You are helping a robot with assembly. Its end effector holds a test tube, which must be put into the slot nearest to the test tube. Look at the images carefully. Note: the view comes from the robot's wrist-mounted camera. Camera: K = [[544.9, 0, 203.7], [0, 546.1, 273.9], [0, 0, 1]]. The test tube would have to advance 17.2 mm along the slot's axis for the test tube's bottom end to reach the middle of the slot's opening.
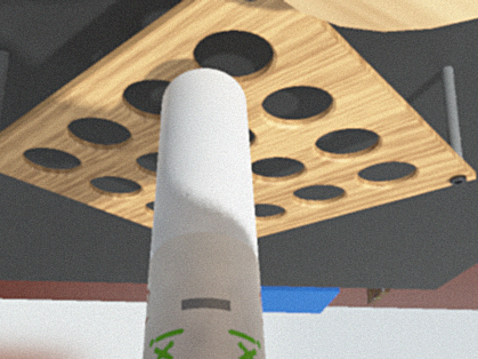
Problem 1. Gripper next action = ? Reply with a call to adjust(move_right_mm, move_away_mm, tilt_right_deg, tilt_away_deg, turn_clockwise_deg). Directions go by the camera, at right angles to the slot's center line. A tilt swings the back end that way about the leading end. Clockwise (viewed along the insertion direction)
adjust(8.1, 3.2, -2, 22, 0)

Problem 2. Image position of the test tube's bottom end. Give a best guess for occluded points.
(204, 104)

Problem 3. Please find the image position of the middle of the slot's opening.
(232, 60)

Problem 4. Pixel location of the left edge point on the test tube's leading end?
(166, 104)

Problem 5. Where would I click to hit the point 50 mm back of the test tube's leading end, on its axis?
(204, 235)

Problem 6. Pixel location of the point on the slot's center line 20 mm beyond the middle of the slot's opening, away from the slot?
(231, 119)

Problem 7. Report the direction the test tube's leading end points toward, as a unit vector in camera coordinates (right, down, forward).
[0.00, -0.79, 0.61]

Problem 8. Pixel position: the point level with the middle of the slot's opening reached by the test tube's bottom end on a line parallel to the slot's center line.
(205, 53)

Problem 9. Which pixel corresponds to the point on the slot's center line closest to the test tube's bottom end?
(232, 111)

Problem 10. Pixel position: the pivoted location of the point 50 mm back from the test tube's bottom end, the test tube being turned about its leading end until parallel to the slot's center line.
(198, 272)

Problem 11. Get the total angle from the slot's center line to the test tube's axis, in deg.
22°
